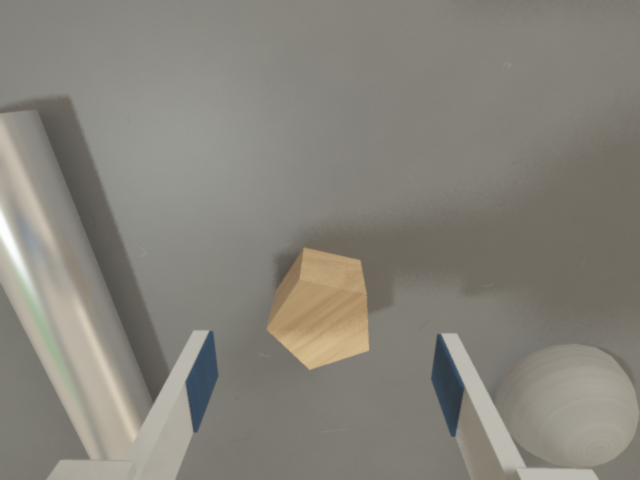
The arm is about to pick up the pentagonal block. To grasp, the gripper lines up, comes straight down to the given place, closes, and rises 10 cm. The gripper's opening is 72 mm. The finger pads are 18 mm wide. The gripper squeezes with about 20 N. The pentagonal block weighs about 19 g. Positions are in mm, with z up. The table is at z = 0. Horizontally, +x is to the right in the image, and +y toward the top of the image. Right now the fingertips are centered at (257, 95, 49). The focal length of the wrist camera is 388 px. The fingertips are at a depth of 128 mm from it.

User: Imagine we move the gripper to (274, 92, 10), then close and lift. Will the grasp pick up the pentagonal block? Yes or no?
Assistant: No

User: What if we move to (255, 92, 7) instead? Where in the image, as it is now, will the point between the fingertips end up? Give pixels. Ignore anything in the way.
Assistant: (321, 298)

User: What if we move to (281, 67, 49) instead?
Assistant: (393, 420)
